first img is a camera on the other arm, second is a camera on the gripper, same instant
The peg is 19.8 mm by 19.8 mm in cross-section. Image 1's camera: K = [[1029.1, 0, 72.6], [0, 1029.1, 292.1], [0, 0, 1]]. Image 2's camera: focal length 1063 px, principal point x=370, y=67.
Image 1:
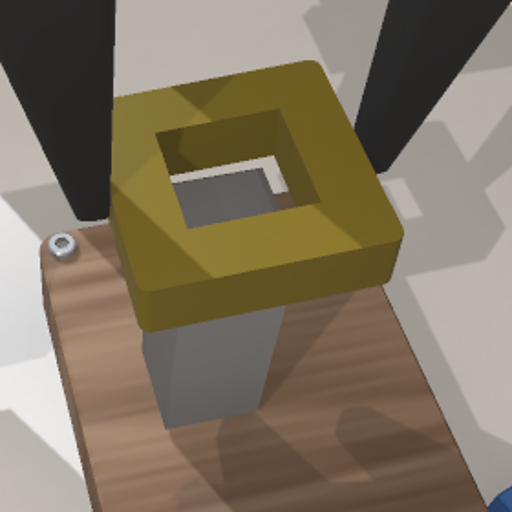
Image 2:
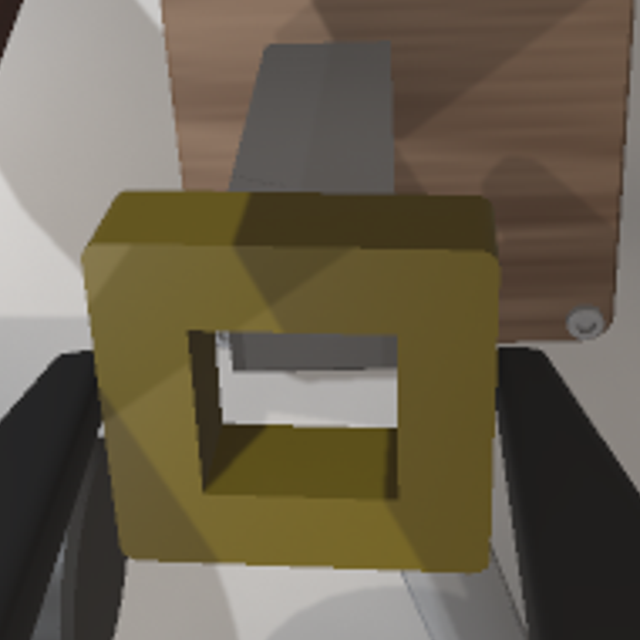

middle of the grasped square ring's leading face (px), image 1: x=231, y=212
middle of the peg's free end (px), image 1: x=225, y=212
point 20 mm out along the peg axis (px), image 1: x=239, y=129
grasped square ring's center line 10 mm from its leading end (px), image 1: x=235, y=170
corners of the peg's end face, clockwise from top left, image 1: x=168, y=185, x=256, y=170, x=286, y=240, x=193, y=257
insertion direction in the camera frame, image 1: [0.02, 0.57, 0.82]
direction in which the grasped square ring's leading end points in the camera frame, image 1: [0.08, 0.58, 0.81]
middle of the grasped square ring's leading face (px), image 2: x=308, y=351
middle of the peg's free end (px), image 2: x=310, y=311
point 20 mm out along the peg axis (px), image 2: x=298, y=439
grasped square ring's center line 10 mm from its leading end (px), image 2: x=297, y=411
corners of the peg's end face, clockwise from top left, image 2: x=234, y=254, x=378, y=250, x=383, y=366, x=246, y=370
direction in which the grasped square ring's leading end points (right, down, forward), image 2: [0.06, -0.37, 0.93]
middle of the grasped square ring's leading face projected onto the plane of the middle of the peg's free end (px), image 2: x=310, y=331
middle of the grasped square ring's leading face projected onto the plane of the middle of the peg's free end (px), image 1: x=229, y=225

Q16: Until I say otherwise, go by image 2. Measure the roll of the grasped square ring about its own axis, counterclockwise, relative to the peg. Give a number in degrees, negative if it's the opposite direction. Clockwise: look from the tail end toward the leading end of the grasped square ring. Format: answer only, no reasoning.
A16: -1.0

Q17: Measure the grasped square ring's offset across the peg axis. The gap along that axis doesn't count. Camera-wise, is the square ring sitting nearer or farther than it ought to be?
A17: farther

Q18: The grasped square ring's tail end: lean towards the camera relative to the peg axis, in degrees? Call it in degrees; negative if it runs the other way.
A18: 1.3

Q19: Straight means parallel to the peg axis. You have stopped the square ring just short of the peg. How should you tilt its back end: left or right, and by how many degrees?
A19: Right, 3.4°
